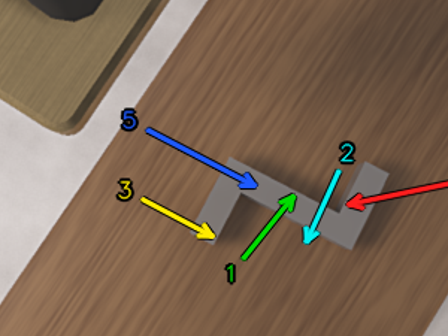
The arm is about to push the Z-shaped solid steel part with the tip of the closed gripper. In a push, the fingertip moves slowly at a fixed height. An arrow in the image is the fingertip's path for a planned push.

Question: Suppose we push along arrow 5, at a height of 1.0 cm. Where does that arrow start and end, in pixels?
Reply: From [148, 130] to [254, 185]

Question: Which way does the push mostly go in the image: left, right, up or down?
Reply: right

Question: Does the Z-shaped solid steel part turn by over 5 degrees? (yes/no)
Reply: no
